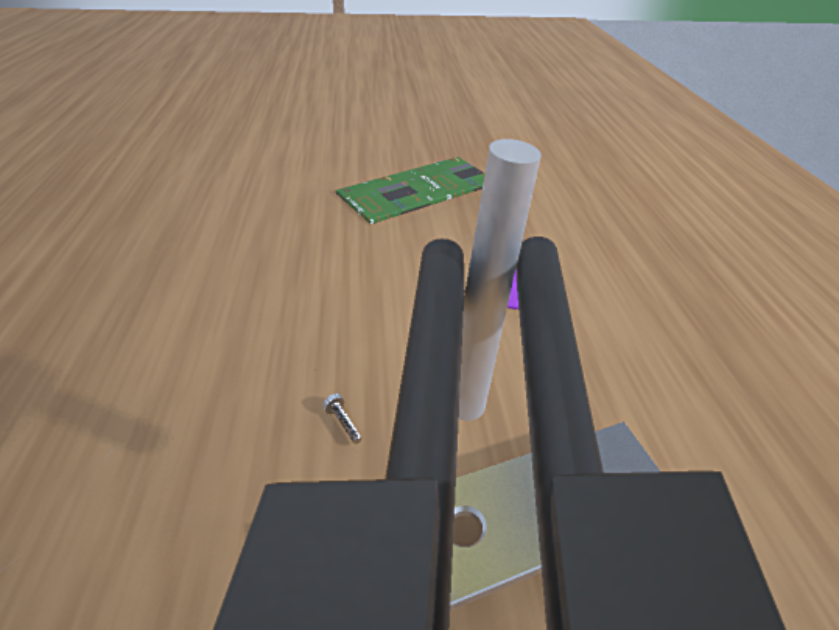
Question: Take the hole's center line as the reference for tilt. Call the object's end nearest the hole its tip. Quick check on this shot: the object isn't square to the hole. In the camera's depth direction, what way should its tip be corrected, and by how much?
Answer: Toward the camera, 2°
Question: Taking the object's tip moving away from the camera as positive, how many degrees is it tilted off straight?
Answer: 2°
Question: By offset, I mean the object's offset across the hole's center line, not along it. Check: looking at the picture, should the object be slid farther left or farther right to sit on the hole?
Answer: Farther right
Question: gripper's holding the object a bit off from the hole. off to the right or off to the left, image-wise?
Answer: to the left
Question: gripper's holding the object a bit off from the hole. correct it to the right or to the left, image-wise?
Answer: to the right
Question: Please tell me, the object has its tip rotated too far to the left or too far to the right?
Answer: Too far to the left.
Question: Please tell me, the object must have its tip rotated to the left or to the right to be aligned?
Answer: To the right.
